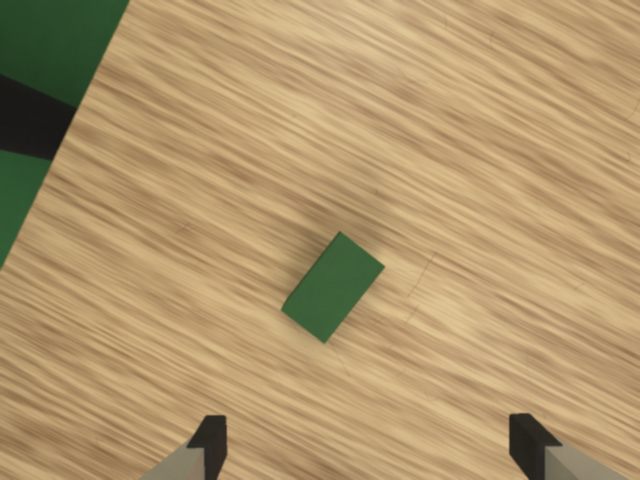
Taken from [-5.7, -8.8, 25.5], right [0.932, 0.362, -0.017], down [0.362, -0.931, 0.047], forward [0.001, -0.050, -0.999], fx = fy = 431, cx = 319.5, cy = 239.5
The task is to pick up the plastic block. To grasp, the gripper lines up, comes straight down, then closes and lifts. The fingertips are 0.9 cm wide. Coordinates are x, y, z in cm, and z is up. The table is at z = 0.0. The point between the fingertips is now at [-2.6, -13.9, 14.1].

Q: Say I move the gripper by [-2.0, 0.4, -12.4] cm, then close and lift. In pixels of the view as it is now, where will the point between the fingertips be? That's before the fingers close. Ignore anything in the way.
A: [316, 303]

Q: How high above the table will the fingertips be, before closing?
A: 1.7 cm

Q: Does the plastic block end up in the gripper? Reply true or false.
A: true
